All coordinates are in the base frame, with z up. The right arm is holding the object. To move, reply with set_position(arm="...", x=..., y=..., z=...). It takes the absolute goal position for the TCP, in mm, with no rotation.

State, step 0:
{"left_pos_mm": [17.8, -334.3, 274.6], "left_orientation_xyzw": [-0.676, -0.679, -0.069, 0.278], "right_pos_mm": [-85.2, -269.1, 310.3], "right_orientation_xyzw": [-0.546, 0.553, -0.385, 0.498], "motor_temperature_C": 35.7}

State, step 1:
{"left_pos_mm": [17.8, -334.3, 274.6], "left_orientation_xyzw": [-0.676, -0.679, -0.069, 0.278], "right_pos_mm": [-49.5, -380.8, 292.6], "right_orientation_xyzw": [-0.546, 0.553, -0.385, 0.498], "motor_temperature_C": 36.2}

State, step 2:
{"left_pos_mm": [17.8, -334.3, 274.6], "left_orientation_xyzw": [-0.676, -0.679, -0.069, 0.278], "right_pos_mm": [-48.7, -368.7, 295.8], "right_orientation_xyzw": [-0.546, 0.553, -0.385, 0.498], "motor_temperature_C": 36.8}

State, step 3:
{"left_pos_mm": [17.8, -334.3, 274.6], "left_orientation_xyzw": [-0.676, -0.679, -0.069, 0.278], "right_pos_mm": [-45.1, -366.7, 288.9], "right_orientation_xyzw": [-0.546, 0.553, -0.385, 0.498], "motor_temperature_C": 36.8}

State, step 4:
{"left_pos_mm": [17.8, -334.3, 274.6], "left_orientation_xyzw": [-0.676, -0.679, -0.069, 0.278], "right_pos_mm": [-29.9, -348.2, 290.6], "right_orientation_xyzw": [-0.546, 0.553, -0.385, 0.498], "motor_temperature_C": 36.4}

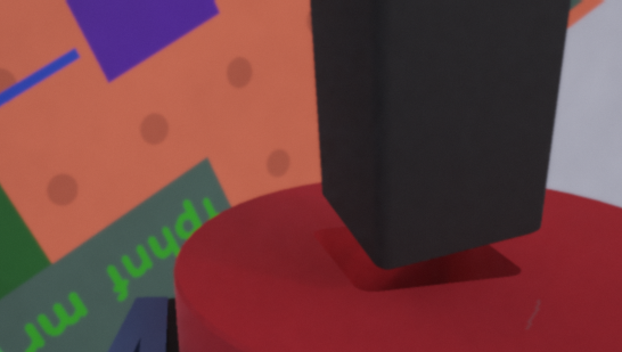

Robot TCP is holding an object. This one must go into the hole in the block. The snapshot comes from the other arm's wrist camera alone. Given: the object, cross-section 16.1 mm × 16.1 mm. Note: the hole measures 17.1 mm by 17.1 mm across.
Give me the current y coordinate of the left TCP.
-334.3 mm
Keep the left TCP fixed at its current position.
set_position(arm="left", x=17.8, y=-334.3, z=274.6)
